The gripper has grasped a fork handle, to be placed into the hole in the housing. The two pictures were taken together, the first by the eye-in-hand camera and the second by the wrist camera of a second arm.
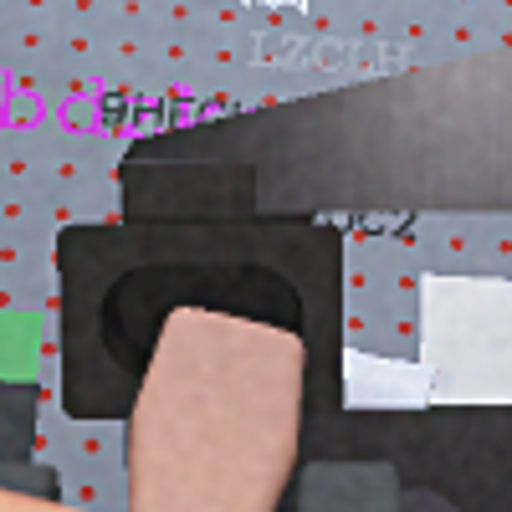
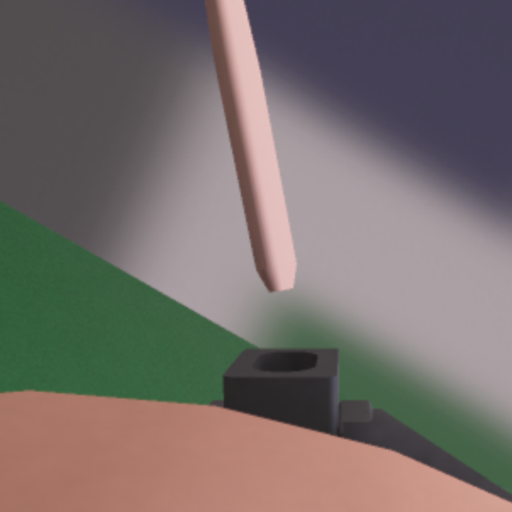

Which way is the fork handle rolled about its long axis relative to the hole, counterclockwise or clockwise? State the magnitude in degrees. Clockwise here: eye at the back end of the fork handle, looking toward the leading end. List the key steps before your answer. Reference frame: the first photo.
Across its leading end, its midline runs from (195, 321) to (277, 341)
Matched to the hole, that would run from (194, 331) to (278, 331)
So it's rolled about 14° clockwise
Answer: 14° clockwise
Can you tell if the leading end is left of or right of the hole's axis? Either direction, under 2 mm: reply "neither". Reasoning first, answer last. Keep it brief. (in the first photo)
Leading end at (236, 331), hole at (202, 321)
Gap along the axis ≈ 13.2 mm
Pushed straight in, it lands at (237, 323)
Its miss has a component of 34.8 px right
Scale that way ≈ 10.16 px/mm
Offset = 34.8 / 10.16 = 3.4 mm
Answer: Right
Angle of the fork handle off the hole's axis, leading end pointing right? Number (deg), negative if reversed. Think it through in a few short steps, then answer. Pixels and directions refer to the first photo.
Leading end at (236, 331)
50 mm back along its center line: (201, 498)
If it were straight, that would be at (235, 373)
The difference has a component of 36.1 px left
At about 14.53 px/mm, that's 36.1 / 14.53 = 2.5 mm
Its back end leans asin(2.5 / 50) = 3° that way, so its leading end points right
Answer: 3
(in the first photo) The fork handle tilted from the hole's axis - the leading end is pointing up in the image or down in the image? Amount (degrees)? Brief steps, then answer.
Leading end at (236, 331)
50 mm back along its center line: (201, 498)
If it were straight, that would be at (235, 373)
The difference has a component of 125.8 px down in the image
At about 14.41 px/mm, that's 125.8 / 14.41 = 8.7 mm
Its back end leans asin(8.7 / 50) = 10° that way, so its leading end points up in the image
Answer: 10° up
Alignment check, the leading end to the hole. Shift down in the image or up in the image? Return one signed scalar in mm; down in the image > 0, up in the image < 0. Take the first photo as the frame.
-0.2
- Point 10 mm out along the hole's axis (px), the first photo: (200, 327)
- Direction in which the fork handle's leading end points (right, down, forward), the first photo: [-0.03, -0.34, 0.94]
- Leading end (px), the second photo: (281, 290)
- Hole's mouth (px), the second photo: (286, 360)
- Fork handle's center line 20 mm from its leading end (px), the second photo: (258, 171)
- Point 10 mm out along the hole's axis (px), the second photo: (284, 306)
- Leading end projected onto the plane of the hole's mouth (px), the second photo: (283, 364)
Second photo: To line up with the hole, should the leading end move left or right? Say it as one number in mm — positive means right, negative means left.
0.5
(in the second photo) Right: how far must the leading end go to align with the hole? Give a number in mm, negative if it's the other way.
0.5
